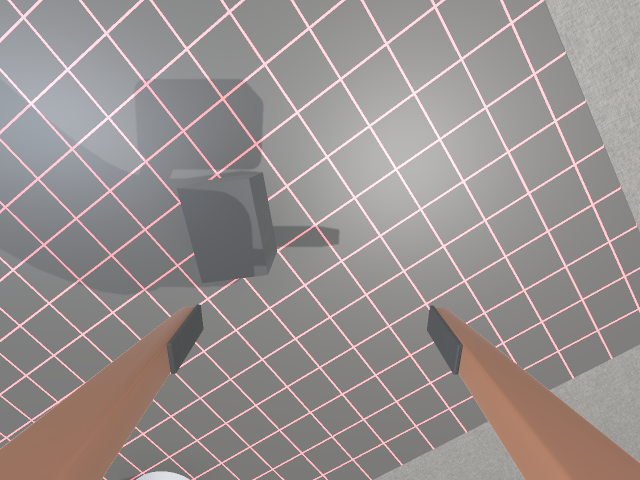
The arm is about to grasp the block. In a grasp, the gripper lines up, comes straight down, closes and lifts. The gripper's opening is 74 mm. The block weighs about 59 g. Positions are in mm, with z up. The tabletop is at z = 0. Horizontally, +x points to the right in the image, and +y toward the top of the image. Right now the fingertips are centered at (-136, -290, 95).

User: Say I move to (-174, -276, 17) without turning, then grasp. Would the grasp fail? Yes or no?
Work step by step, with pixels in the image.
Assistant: Open fingertips: (181, 220) and (313, 221)
Their height above the table: 17 mm
Way in: clear.
The fingers overlap it by 22 mm from their tips.
Width at the pads: 35 mm
Once gripped, the pads press on it about 5° from head-on.
Weight: about 59 g
Center of mass: (234, 224), 2 mm horizontally from the middle of where it's gripped
The pads can hold that.
Answer: No
